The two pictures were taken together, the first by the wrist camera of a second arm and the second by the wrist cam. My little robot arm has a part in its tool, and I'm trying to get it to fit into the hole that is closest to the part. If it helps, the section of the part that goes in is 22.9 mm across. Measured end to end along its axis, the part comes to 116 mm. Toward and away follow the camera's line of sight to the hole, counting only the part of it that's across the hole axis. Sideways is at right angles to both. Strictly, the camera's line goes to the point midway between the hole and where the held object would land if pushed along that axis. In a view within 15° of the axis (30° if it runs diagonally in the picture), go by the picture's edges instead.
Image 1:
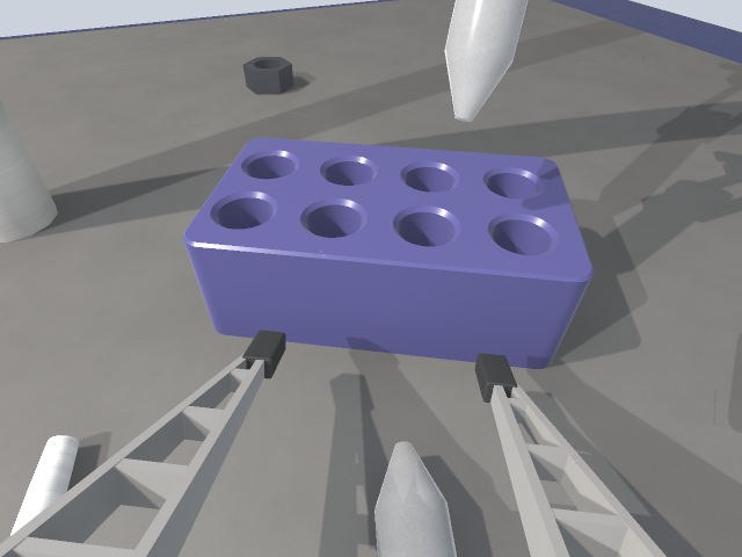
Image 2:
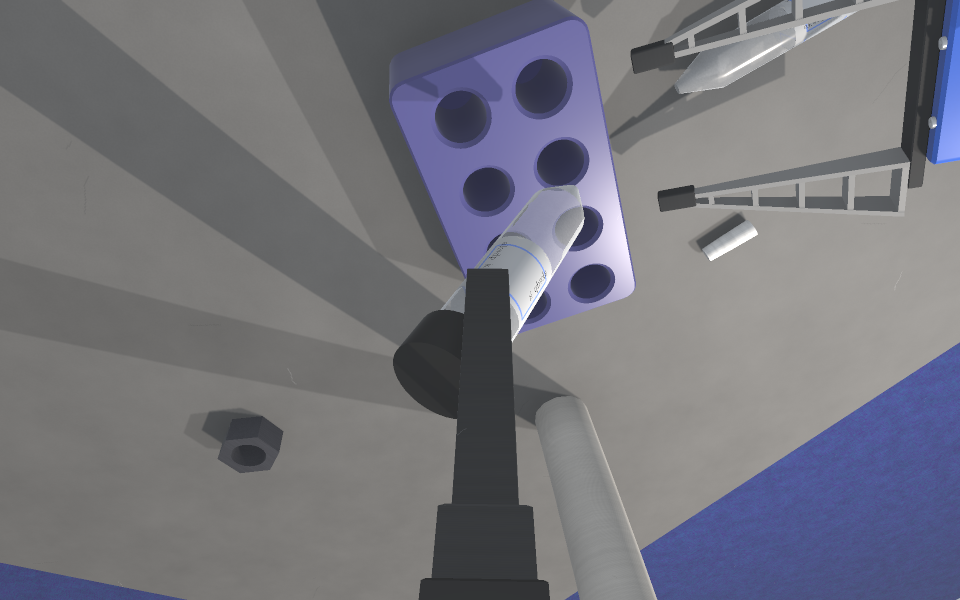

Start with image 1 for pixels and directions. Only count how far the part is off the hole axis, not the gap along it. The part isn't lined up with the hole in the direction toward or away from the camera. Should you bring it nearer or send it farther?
Nearer
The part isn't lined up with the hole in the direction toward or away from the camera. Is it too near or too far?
Too far
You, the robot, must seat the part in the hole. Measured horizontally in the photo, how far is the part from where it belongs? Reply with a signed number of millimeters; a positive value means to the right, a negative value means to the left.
+8.1 mm
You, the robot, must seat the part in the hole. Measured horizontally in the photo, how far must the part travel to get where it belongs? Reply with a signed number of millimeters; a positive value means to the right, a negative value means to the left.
-8.1 mm
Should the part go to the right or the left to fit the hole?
It should go to the left.
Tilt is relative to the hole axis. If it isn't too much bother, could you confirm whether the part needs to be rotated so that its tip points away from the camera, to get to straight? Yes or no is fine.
Yes
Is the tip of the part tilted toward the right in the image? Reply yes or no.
no
